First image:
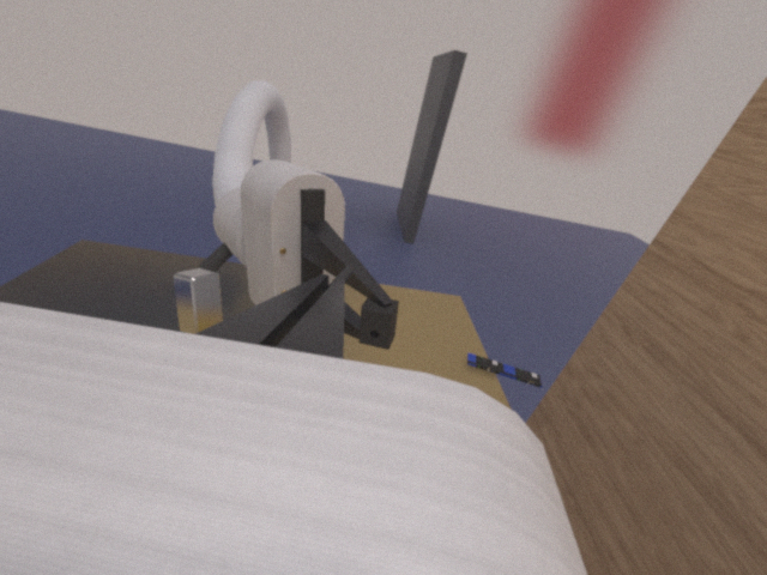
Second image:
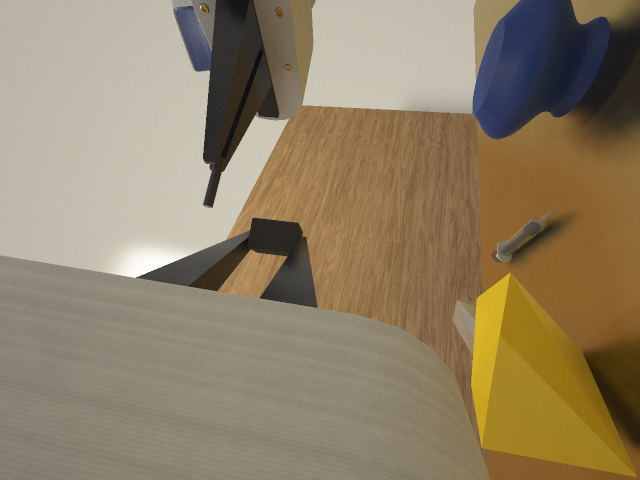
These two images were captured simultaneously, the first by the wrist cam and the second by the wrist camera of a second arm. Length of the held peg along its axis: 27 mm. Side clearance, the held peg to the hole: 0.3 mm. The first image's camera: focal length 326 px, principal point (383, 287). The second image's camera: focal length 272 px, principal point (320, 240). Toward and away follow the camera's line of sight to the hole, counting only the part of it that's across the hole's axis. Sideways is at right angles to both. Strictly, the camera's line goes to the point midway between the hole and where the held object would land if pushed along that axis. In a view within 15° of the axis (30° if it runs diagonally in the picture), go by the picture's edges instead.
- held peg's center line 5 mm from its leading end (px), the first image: (346, 273)
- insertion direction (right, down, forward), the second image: [-0.13, 0.97, -0.19]
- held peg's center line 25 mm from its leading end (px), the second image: (219, 162)
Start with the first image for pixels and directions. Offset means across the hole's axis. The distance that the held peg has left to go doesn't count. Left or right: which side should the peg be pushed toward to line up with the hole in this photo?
right
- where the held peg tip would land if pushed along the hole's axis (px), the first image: (350, 269)
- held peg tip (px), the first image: (349, 269)
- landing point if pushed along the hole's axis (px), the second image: (207, 208)
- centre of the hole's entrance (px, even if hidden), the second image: (285, 225)
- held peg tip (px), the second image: (207, 206)
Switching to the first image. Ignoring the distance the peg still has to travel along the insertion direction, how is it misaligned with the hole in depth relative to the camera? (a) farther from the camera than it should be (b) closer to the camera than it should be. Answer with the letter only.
b
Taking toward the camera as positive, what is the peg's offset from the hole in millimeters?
25 mm
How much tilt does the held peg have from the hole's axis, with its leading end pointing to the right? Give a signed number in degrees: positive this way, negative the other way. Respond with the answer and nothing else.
-2.0
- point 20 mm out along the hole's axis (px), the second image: (291, 191)
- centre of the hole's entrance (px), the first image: (374, 334)
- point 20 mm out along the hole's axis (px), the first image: (363, 354)
